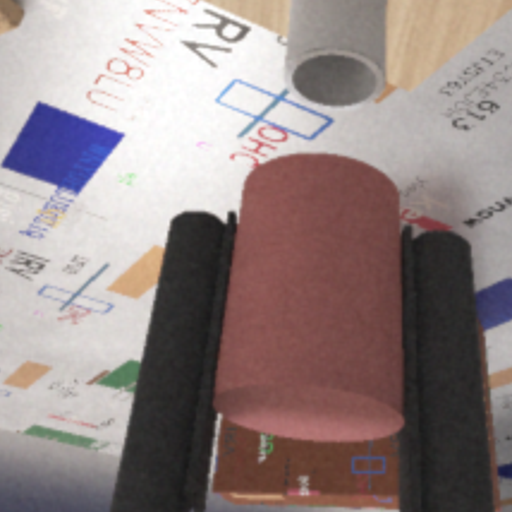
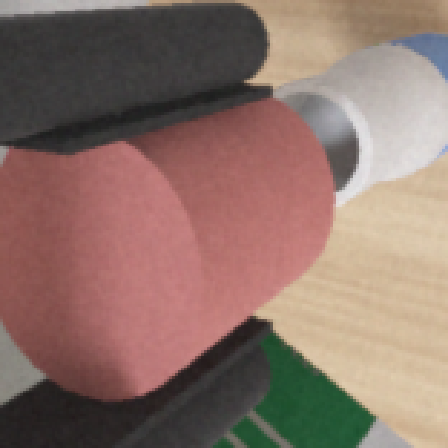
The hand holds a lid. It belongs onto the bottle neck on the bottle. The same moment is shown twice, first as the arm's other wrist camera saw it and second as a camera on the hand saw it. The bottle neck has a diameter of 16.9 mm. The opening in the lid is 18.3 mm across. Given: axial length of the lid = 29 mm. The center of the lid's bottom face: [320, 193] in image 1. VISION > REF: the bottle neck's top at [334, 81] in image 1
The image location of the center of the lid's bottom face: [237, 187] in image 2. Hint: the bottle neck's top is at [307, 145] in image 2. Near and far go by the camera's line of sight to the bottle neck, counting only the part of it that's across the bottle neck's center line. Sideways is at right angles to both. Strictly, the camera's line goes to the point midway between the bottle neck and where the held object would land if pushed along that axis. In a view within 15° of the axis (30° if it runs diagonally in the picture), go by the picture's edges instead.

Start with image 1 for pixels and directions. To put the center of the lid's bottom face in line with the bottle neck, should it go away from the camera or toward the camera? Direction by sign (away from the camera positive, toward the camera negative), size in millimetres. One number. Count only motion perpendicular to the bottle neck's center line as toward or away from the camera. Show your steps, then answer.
Image 1: leading end at [320, 193], bottle neck at [334, 81]
Image 2: leading end at [237, 187], bottle neck at [307, 145]
Let g be the gap along the axis, d the offset away from image 1's camera, and s the offset to the right in image 1
s ≈ -1.1 mm
In image 1 it looks 16.2 mm out along the axis: 0.79 g + 0.61 d = 16.2
In image 2 it looks 8.9 mm out along the axis: 0.42 g - 0.81 d - 0.42 s = 8.9
Solving: g = 20.4 mm, d = 0.2 mm
Answer: -0.2
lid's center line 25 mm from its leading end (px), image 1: [309, 378]
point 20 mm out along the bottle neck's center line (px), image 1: [328, 192]
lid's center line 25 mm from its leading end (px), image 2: [110, 248]
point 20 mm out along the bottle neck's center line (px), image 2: [238, 176]
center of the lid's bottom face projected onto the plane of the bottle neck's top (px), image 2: [308, 154]
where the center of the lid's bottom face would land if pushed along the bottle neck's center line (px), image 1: [327, 81]
